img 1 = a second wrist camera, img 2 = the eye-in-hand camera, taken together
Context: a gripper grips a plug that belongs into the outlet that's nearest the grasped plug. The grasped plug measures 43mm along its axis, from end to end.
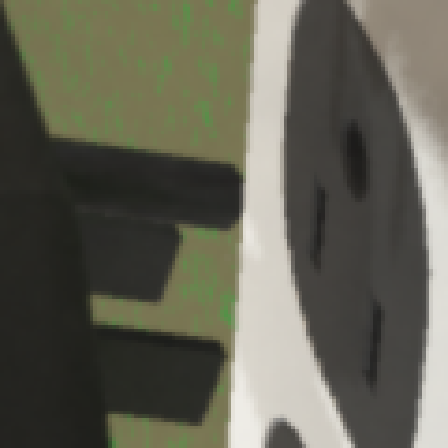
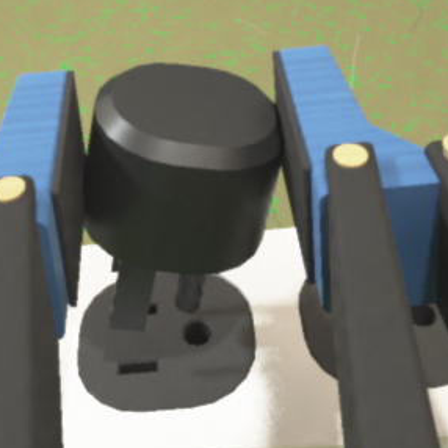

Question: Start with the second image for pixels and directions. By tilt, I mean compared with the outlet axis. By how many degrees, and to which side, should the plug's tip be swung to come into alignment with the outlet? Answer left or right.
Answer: 14 degrees, right

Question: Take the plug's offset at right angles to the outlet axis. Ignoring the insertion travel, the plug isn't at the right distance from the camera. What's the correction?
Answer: Move it farther from the camera.

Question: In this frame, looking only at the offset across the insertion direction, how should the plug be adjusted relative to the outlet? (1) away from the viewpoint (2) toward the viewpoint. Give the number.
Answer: 1

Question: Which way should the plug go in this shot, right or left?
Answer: It should go right.
